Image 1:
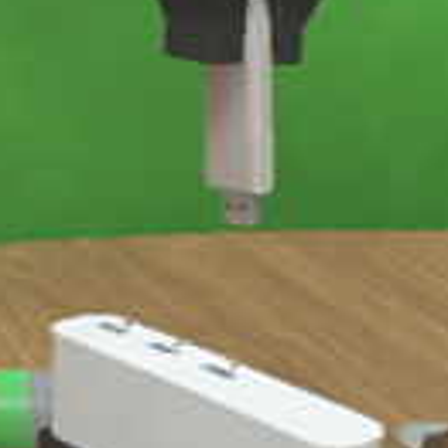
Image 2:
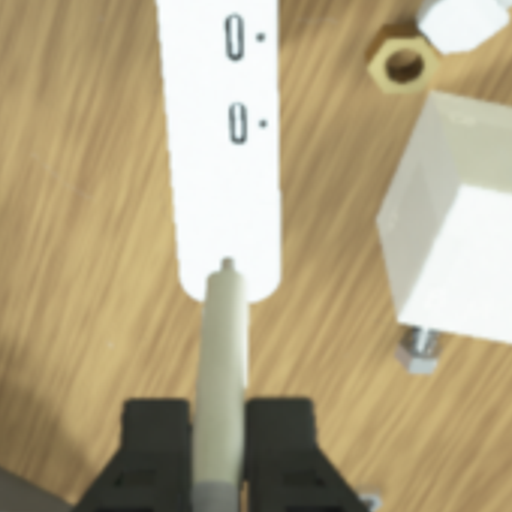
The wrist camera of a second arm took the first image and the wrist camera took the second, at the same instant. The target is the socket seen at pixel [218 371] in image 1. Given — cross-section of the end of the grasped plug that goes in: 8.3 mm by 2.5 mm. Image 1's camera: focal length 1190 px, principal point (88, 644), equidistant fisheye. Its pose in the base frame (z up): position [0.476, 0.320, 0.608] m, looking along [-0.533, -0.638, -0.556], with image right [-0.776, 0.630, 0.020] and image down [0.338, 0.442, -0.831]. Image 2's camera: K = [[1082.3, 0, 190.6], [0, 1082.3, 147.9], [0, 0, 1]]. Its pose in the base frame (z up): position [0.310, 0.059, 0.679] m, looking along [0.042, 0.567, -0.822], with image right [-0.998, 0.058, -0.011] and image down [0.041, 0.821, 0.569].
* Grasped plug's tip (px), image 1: (240, 222)
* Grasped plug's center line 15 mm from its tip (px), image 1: (238, 146)
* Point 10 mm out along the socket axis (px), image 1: (221, 325)
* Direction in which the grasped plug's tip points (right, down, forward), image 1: [0.06, 0.84, 0.54]
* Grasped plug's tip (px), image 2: (228, 276)
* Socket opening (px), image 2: (238, 124)
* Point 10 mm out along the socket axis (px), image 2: (239, 157)
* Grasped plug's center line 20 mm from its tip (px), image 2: (223, 369)
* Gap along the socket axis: 33.0 mm
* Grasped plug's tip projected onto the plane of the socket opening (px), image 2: (225, 150)
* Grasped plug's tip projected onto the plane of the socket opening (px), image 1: (229, 381)

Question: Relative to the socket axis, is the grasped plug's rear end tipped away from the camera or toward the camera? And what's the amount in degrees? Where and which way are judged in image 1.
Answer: 1° away

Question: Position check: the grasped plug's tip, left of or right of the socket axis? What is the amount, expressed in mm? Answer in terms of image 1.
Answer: 2.2 mm right

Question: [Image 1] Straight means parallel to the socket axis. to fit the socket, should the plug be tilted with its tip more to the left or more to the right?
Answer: left

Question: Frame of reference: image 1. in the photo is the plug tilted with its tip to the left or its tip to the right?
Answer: right

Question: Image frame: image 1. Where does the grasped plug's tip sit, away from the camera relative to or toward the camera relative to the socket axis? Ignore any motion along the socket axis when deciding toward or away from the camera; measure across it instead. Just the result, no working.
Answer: Toward

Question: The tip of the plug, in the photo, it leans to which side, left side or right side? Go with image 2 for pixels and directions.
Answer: right

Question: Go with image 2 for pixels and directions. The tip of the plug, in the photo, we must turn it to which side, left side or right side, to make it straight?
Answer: left
